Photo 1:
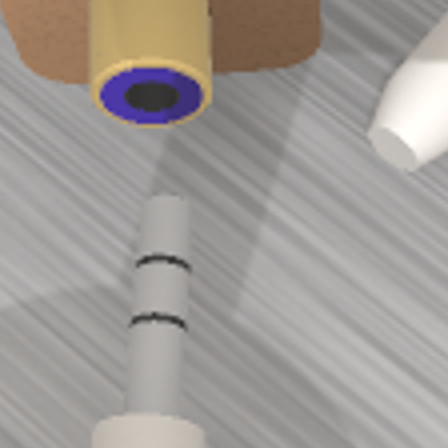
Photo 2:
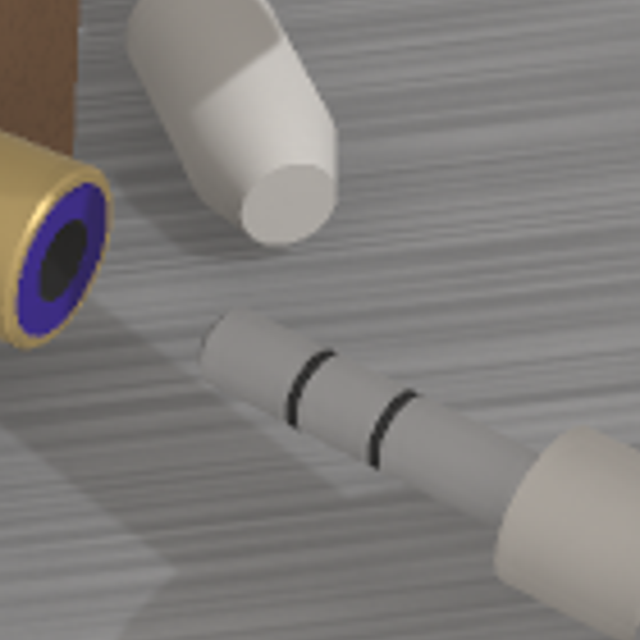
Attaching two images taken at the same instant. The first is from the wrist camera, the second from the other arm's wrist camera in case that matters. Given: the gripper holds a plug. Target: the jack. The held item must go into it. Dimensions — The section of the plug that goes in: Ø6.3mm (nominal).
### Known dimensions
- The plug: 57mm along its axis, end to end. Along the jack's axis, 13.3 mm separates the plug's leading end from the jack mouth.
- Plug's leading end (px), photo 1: [168, 200]
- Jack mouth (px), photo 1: [152, 96]
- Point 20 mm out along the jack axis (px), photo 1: [155, 239]
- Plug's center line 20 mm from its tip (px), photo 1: [156, 351]
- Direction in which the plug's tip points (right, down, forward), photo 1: [0.00, -0.91, 0.41]
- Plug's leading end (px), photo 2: [215, 340]
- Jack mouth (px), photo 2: [62, 260]
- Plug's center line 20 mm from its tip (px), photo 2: [432, 448]
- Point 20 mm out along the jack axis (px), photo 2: [285, 351]
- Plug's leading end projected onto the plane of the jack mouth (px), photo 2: [70, 281]
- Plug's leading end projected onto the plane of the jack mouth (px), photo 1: [165, 108]

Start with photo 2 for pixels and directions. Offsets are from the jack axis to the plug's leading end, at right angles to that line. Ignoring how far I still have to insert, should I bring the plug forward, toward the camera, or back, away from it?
I should bring it forward.

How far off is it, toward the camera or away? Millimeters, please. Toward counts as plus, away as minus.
-2.8 mm

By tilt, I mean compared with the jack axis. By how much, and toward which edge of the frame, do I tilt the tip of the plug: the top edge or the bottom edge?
4° toward the bottom edge

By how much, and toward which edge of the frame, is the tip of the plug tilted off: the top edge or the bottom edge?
4° toward the top edge

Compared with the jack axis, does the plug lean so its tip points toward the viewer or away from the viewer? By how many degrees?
4° away

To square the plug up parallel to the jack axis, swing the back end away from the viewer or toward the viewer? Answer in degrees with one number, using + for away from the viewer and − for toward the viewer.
+4

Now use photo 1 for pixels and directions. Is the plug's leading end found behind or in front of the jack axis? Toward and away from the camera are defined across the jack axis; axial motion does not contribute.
Behind

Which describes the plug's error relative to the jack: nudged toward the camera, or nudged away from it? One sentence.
It's nudged away from the camera.
